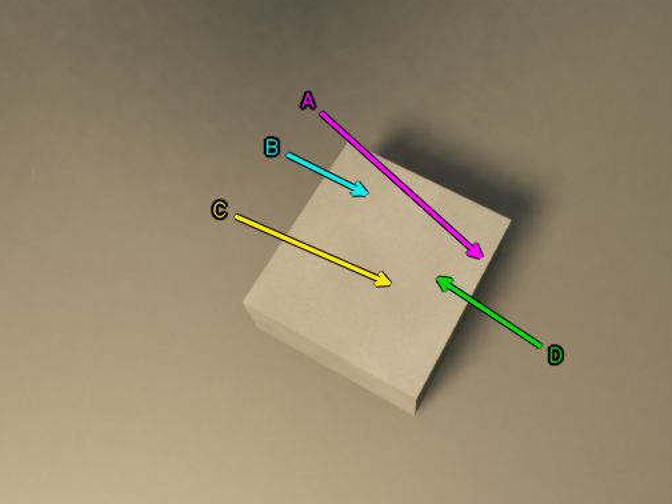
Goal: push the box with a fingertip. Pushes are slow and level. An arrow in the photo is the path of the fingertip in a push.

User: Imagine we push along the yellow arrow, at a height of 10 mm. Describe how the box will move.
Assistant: It slides along with almost no turn.

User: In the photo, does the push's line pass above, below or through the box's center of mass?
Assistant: Through it
